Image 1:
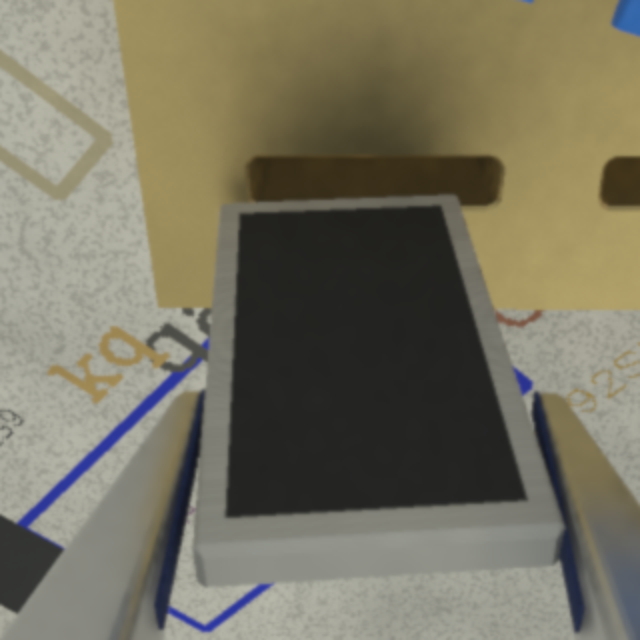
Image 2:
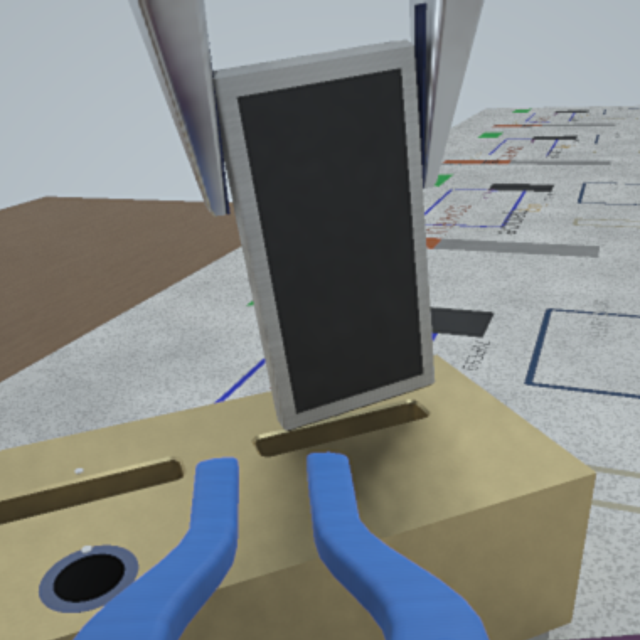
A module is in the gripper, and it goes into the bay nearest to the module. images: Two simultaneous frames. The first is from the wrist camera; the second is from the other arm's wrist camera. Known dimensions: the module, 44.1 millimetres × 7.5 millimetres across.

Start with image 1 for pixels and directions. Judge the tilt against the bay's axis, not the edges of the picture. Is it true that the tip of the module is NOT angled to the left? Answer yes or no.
no

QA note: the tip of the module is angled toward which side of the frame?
Left

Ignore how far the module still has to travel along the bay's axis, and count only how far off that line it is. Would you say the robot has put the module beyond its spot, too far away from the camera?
Yes

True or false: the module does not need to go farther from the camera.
True

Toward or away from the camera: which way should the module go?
Toward the camera

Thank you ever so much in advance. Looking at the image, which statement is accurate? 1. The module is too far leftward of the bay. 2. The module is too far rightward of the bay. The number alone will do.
1

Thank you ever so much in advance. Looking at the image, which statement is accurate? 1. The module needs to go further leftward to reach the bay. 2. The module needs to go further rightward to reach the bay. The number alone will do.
2
